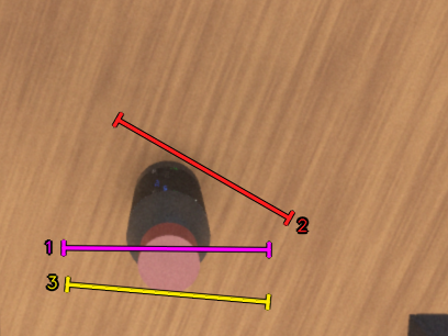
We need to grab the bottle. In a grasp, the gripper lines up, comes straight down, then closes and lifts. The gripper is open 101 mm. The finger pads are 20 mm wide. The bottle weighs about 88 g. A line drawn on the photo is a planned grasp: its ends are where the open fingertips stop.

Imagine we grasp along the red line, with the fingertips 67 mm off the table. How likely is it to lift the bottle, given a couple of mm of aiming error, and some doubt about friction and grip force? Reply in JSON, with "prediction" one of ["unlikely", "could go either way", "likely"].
{"prediction": "unlikely"}
